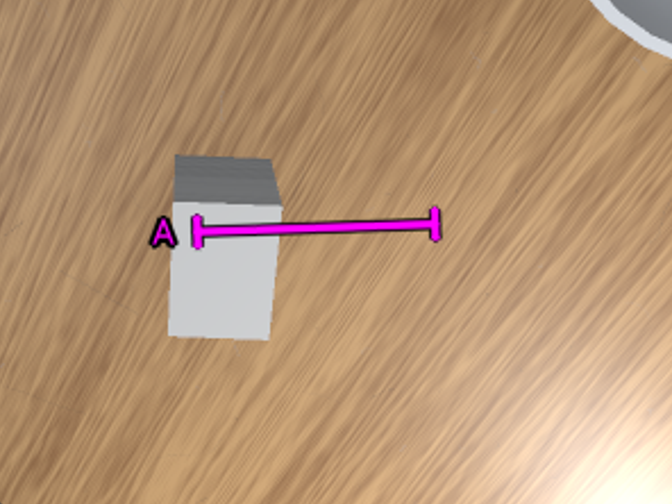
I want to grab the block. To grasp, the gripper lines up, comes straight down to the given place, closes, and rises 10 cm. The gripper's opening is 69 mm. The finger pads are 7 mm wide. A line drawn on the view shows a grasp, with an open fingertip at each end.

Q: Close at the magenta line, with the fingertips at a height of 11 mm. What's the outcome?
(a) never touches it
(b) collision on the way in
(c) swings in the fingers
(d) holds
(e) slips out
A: b
